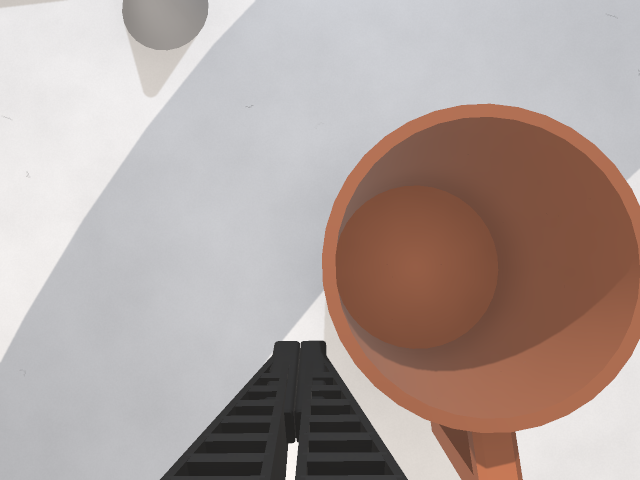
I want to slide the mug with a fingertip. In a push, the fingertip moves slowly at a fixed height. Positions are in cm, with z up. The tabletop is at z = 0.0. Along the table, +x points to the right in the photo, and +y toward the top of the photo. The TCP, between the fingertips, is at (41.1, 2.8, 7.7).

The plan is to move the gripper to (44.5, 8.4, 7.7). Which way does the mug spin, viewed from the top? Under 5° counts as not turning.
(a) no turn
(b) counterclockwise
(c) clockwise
c
